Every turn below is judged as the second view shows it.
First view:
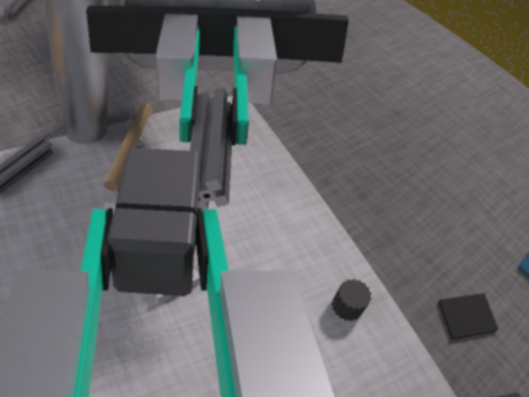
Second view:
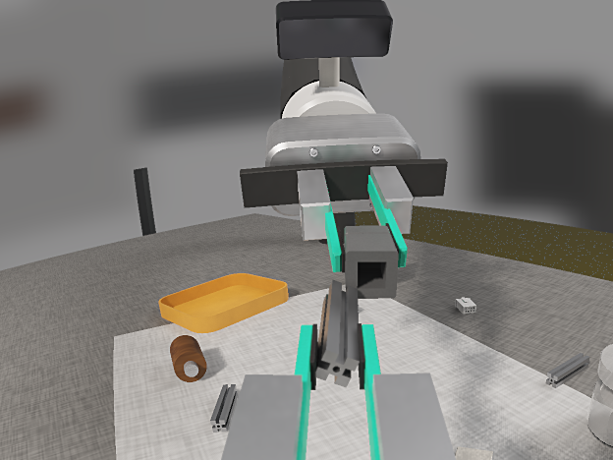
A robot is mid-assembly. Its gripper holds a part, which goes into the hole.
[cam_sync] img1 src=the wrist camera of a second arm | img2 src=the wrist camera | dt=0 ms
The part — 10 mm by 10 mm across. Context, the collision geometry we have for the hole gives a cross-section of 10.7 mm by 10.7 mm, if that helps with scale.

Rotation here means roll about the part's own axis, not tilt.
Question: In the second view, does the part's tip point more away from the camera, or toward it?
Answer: away
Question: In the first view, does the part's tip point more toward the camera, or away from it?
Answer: toward
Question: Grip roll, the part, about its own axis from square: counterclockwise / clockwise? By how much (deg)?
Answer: clockwise, 22 degrees
